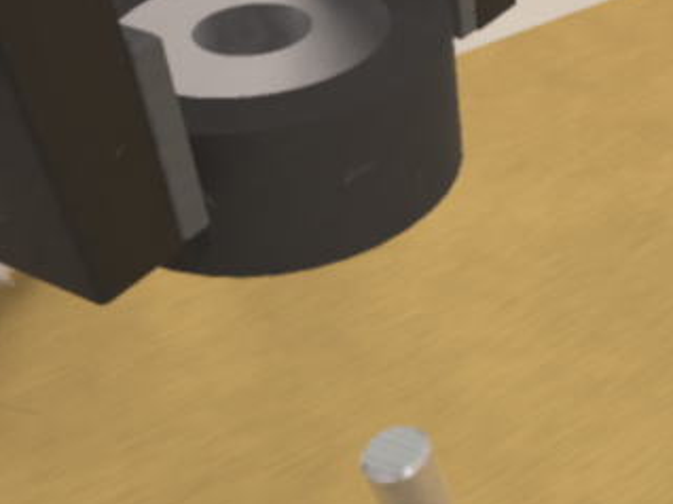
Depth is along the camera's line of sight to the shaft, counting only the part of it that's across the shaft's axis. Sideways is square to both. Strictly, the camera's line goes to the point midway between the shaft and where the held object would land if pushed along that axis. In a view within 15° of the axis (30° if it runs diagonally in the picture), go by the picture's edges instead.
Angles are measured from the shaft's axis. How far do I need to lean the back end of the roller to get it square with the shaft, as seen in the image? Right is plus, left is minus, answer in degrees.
-9.2°
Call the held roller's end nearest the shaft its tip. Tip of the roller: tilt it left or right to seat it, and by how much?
Right by 9.2°
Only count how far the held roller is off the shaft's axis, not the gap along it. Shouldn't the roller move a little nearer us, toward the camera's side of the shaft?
Yes
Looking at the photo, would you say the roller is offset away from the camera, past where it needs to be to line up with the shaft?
Yes
